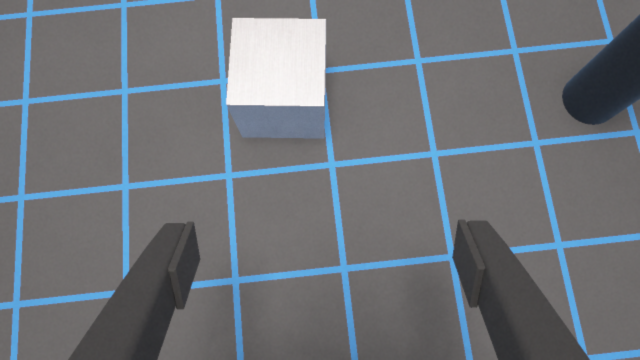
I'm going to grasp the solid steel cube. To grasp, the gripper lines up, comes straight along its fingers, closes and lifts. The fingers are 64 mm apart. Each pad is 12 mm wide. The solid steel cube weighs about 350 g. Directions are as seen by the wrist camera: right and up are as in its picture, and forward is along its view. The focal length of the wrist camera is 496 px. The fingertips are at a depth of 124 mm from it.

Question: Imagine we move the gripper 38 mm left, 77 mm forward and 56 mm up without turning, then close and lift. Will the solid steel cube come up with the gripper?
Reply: No

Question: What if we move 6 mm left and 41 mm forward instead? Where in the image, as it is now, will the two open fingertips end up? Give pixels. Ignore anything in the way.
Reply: (209, 225) and (402, 223)
